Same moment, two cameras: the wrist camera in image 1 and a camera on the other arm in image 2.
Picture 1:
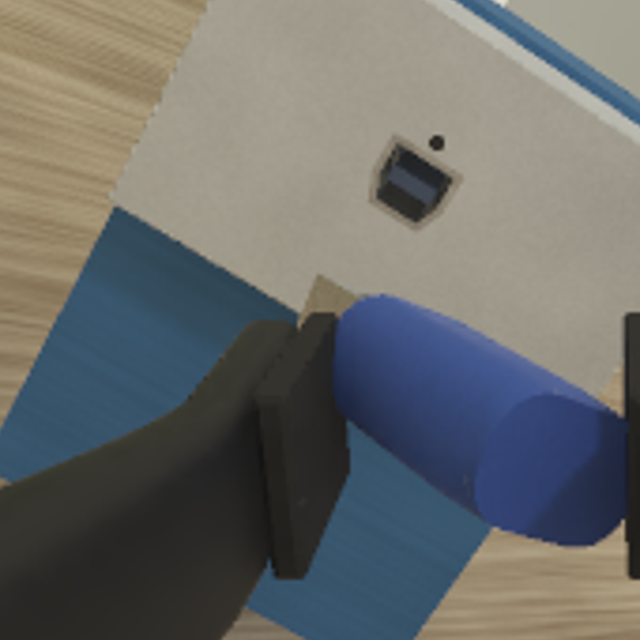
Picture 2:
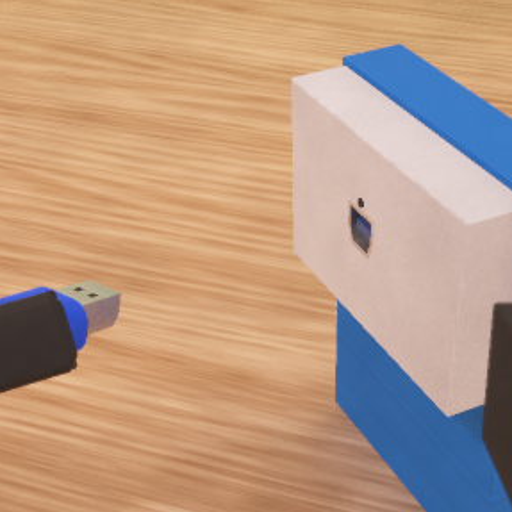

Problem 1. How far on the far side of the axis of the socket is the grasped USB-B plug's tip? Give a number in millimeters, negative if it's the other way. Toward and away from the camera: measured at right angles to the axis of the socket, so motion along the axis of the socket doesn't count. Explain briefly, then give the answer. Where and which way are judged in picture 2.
Picture 2: tip at [104, 303], socket at [360, 231]
Picture 1: tip at [340, 325], socket at [410, 186]
Let g be the gap along the axis, d the offset away from picture 2's camera, and s the offset downward in picture 2
s ≈ 0.0 mm
In picture 2 it looks 50.7 mm out along the axis: 0.9 g + 0.43 d = 50.7
In picture 1 it looks 1.2 mm across the axis (right is positive): -0.81 d + 0.59 s = 1.2
Solving: g = 57.0 mm, d = -1.5 mm
Answer: -1.5
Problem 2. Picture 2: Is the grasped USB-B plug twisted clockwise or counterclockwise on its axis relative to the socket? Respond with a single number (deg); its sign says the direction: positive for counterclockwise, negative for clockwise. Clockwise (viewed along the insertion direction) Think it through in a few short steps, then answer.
Across its tip, its midline runs from [102, 321] to [105, 286]
Matched to the socket, that would run from [101, 320] to [107, 286]
So it's rolled about 4° counterclockwise
Answer: 4
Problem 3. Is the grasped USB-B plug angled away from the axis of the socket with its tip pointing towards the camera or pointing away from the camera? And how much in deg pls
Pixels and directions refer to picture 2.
34 degrees away
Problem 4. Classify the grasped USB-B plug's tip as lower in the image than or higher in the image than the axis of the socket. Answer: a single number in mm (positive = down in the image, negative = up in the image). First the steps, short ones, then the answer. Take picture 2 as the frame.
Tip at [104, 303], socket at [360, 231]
Gap along the axis ≈ 56.9 mm
Pushed straight in, it lands at [363, 230]
Its miss has a component of 0.2 px up in the image
Scale that way ≈ 4.83 px/mm
Offset = 0.2 / 4.83 = 0.0 mm
Answer: 0.0
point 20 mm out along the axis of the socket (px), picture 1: [387, 223]
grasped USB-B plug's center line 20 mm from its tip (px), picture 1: [448, 396]
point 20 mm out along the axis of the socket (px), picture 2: [274, 255]
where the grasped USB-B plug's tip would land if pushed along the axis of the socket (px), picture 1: [422, 185]
